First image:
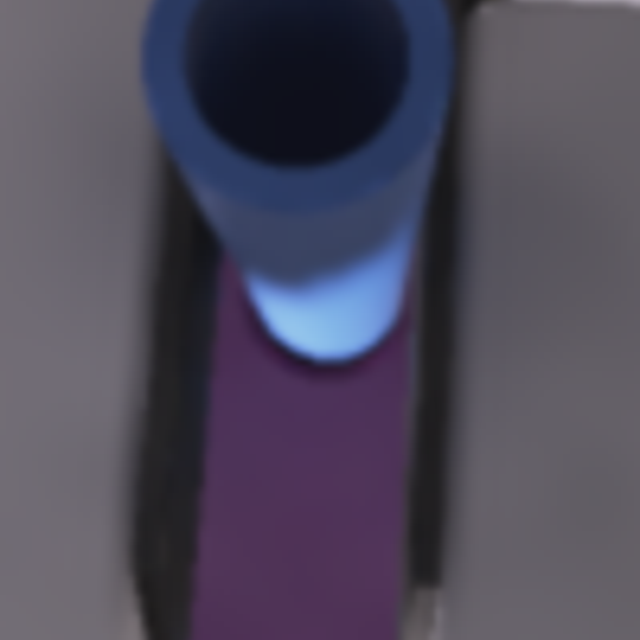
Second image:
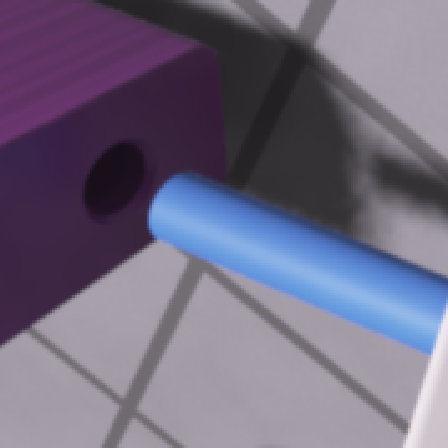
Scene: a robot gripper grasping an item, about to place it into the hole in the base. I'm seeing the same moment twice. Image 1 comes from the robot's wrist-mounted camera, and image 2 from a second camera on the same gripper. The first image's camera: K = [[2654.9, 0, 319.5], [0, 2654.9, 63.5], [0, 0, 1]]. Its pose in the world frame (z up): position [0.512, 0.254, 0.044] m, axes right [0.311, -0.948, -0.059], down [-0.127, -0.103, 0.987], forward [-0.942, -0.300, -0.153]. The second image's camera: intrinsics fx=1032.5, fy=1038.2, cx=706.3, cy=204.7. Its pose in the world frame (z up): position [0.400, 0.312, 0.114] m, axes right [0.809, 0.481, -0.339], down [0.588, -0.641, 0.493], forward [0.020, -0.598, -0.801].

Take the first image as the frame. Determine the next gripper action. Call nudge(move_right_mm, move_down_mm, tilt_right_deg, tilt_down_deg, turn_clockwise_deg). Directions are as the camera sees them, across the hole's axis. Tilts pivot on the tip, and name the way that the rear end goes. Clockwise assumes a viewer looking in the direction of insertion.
nudge(-0.2, 0.1, 0, 0, 0)
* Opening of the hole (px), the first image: [327, 294]
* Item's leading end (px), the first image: [330, 283]
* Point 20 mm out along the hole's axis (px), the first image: [325, 271]
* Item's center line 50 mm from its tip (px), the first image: [318, 204]
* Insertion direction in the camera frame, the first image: [0.01, 0.15, 0.99]
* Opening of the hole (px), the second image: [121, 182]
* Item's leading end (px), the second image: [178, 206]
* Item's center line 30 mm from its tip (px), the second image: [382, 292]
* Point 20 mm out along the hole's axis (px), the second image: [252, 237]
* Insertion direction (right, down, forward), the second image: [-0.92, -0.35, 0.17]
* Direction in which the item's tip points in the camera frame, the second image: [-0.92, -0.35, 0.18]
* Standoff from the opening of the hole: 8.6 mm
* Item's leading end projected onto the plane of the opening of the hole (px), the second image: [122, 182]
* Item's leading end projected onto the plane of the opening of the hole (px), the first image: [331, 292]
